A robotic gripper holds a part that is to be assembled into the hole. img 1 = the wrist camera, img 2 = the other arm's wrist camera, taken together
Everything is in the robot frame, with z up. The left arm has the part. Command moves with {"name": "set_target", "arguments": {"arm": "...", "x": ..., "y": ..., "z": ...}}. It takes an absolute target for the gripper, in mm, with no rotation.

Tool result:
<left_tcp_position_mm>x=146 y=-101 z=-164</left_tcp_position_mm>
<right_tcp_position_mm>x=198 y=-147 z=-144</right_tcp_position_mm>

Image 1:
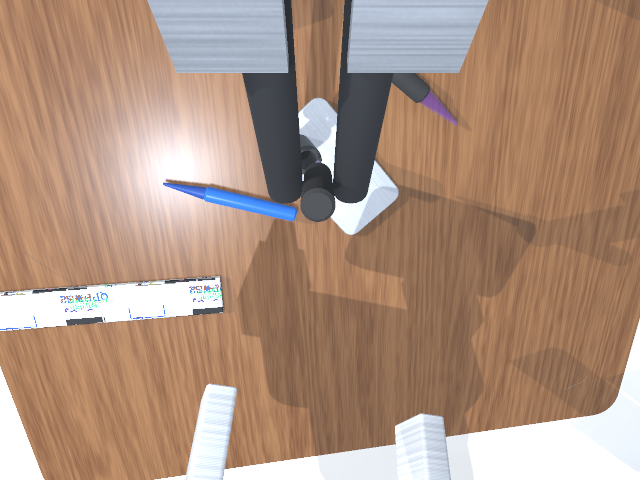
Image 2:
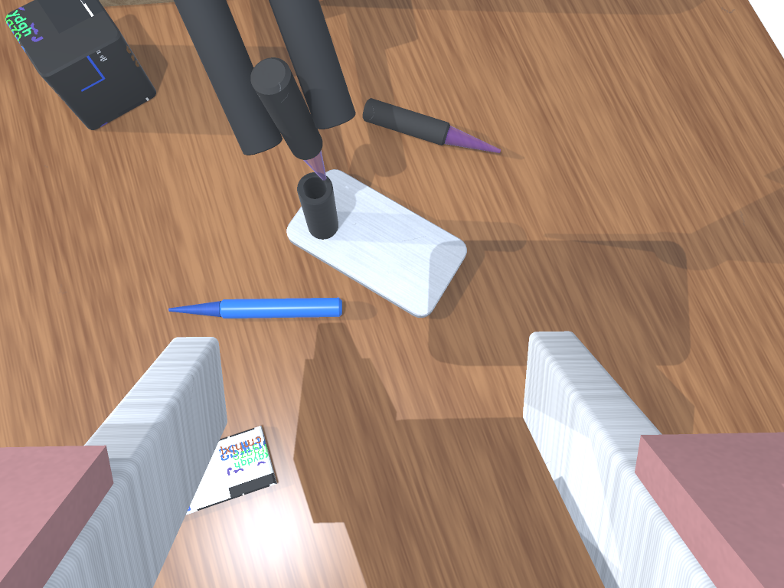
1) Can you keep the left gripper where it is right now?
{"name": "set_target", "arguments": {"arm": "left", "x": 146, "y": -101, "z": -164}}
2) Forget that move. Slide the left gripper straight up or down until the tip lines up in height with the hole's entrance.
{"name": "set_target", "arguments": {"arm": "left", "x": 146, "y": -101, "z": -169}}
